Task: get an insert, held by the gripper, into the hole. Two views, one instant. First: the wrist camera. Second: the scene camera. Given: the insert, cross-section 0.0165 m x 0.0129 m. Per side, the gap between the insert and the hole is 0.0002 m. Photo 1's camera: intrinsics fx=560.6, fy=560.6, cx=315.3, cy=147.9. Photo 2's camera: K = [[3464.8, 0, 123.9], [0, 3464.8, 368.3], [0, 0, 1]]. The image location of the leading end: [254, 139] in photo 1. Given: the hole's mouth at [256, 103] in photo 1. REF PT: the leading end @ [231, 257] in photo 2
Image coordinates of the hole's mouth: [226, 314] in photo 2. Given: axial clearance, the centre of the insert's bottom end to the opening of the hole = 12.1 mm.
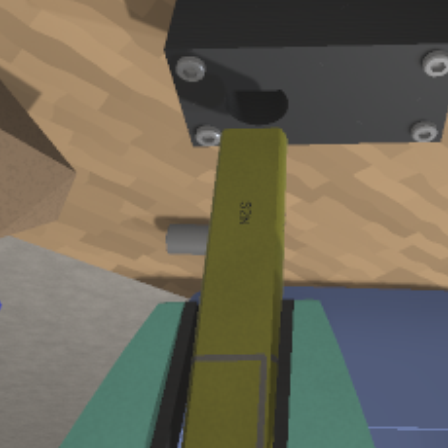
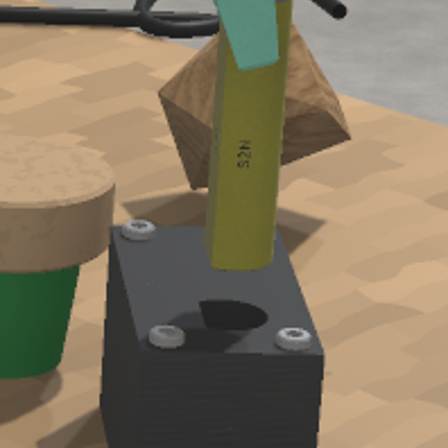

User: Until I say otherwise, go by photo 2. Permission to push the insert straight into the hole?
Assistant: Yes. It's lined up and straight, so push it straight in.

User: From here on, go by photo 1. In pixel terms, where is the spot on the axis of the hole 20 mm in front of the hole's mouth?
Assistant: [251, 164]

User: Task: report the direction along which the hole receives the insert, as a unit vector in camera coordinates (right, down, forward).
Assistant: [-0.01, -0.77, 0.63]

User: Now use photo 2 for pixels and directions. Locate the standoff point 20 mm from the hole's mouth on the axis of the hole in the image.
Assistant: [233, 220]

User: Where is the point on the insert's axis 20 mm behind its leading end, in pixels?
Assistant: [238, 162]

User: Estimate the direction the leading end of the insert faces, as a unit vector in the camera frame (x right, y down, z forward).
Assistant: [-0.06, 0.92, 0.38]

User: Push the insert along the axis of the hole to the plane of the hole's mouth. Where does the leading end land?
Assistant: [226, 314]

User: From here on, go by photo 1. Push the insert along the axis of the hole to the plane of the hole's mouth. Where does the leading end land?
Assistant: [256, 104]

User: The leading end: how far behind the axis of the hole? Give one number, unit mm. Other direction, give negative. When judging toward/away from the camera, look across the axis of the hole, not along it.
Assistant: 0.1
